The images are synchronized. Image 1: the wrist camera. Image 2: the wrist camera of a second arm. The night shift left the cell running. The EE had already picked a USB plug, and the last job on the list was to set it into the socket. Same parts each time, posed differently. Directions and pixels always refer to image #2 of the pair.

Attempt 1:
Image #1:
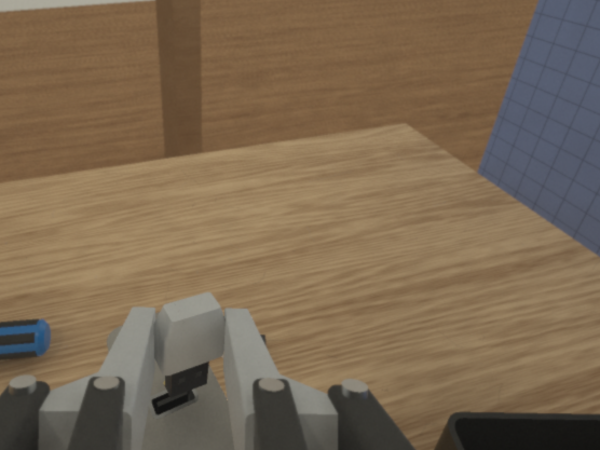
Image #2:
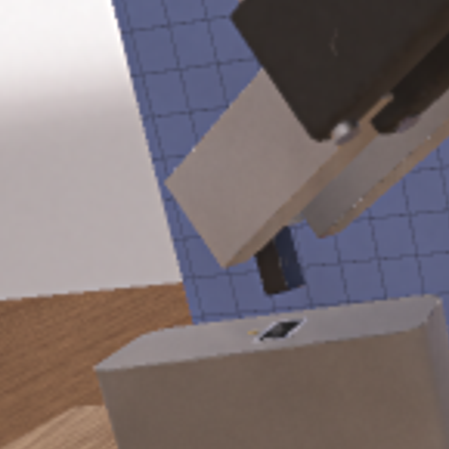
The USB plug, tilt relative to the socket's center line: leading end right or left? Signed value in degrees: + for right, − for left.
2
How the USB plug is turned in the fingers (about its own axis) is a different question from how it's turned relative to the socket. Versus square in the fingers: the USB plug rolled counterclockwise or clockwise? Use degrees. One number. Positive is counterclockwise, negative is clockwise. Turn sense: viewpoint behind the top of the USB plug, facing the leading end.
26
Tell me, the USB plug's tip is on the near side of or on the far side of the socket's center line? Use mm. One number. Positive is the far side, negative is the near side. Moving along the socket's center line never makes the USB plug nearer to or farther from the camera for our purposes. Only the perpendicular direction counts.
3.2
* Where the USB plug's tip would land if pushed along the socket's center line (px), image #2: (293, 323)
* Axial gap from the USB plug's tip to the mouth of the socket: 6.6 mm

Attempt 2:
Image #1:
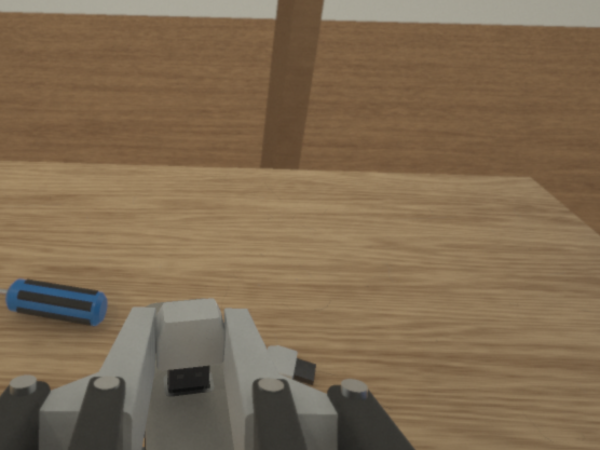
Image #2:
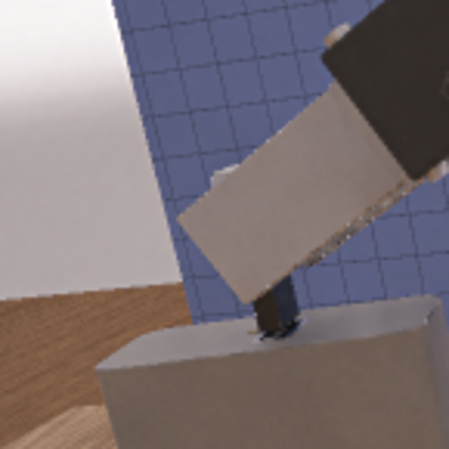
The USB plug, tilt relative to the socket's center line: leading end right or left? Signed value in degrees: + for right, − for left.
0
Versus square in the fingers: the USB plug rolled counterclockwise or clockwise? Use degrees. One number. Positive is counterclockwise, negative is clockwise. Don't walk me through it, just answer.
8
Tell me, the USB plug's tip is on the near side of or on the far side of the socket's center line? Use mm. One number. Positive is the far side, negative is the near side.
-0.3
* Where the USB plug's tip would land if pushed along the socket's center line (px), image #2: (281, 330)
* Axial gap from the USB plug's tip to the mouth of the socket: 1.2 mm
